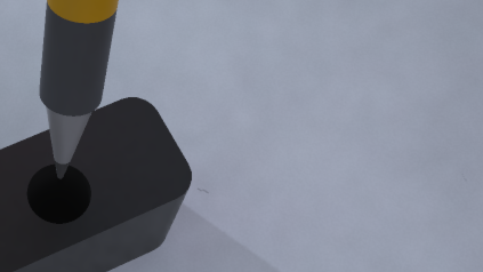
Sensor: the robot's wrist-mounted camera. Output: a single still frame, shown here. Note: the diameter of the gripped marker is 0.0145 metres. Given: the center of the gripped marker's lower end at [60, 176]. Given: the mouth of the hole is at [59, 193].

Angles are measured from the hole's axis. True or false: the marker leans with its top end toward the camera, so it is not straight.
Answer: False

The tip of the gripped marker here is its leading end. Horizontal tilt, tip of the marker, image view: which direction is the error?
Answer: Left

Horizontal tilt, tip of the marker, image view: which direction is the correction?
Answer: Right

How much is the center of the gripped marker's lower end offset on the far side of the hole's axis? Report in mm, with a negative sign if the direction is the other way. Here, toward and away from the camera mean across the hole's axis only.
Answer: 0.3

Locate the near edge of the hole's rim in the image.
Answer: [57, 223]

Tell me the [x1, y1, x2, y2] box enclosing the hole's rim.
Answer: [27, 163, 91, 223]

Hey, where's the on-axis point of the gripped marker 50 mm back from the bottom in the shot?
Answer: [79, 24]

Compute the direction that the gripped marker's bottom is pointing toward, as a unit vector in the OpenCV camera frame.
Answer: [-0.06, 0.67, 0.74]

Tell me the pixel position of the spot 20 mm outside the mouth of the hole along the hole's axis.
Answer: [60, 164]

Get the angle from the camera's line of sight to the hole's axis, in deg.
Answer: 21°

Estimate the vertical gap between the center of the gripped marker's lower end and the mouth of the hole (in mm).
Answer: 11.2 mm

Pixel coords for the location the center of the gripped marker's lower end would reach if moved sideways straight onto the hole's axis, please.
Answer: [59, 177]

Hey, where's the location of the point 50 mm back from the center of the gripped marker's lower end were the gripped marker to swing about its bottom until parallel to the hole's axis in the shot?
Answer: [65, 80]

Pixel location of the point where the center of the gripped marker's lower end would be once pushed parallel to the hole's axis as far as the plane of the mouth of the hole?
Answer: [59, 192]

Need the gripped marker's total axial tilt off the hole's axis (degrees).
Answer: 18°
